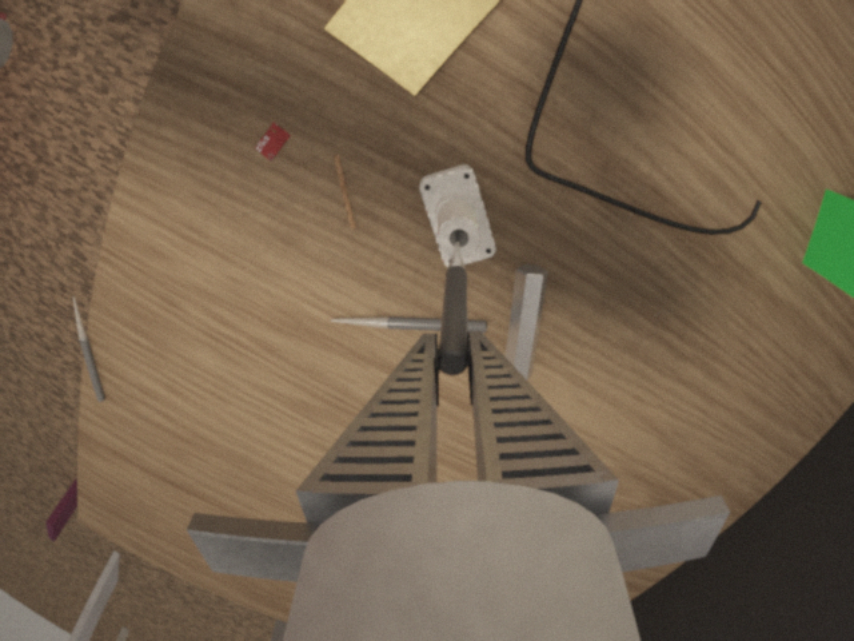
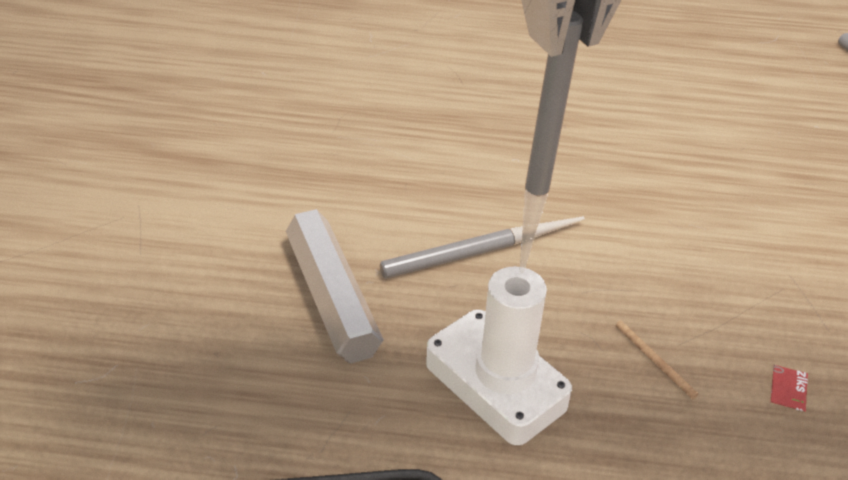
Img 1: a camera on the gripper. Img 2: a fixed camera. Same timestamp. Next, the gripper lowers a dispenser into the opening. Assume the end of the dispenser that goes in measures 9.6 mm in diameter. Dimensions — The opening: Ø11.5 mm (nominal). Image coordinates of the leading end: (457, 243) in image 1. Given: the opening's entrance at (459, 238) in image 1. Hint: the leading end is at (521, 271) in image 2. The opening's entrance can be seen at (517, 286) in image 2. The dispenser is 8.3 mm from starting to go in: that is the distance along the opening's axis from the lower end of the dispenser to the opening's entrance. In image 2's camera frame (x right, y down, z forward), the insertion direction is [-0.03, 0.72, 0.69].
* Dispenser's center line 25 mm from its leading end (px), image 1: (456, 258)
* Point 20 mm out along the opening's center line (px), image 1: (460, 249)
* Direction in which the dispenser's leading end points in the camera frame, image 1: [0.07, -0.47, 0.88]
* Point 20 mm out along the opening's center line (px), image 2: (522, 253)
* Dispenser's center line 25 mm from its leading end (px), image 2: (529, 228)
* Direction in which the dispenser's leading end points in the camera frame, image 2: [-0.06, 0.74, 0.67]
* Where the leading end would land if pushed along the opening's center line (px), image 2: (519, 285)
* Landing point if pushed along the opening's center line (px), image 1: (456, 238)
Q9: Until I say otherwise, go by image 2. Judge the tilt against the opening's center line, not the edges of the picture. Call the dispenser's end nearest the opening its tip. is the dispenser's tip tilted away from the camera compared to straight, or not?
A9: no
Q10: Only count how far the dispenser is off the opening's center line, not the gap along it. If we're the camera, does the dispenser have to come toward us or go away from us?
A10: toward us
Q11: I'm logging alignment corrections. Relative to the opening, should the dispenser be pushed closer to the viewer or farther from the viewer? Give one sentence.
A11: It should be pushed closer to the viewer.
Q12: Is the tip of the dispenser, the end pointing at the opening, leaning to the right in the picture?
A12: No
